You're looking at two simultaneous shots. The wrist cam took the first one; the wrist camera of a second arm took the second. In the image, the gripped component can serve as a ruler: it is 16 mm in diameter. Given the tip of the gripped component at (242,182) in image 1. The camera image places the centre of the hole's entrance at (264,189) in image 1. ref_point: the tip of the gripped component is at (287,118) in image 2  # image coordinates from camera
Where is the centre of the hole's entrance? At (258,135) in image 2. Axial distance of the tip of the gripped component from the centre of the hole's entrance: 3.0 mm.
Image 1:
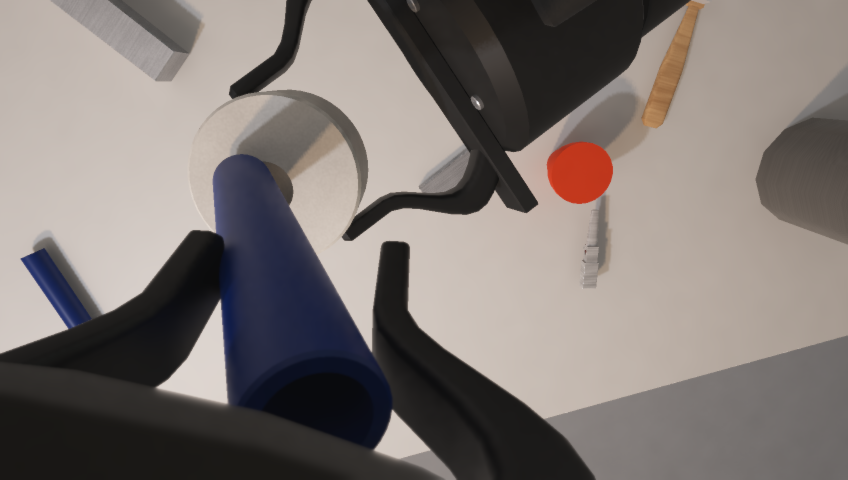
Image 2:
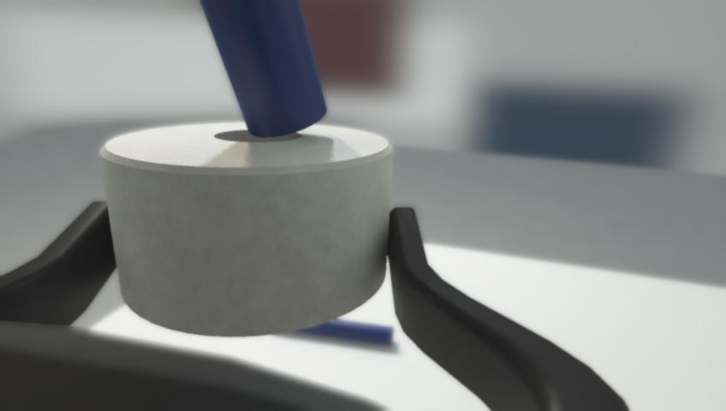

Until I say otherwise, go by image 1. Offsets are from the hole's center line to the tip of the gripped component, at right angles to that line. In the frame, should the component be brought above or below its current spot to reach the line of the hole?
Below
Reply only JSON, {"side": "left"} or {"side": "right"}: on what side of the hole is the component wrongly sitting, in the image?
{"side": "left"}
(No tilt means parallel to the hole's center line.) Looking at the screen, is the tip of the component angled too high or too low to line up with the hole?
Too high
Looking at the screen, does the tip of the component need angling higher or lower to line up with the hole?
Lower
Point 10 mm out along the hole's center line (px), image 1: (254,197)
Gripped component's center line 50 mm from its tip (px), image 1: (259,237)
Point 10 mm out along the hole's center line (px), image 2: (256,80)
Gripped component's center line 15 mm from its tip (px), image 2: (263,40)
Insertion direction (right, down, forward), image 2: [-0.03, 0.95, 0.30]
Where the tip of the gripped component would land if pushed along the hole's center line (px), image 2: (288,134)
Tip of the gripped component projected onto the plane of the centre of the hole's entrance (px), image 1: (246,180)
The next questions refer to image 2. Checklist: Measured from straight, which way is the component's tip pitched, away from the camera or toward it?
The tip is pitched 13.7° away from the camera.
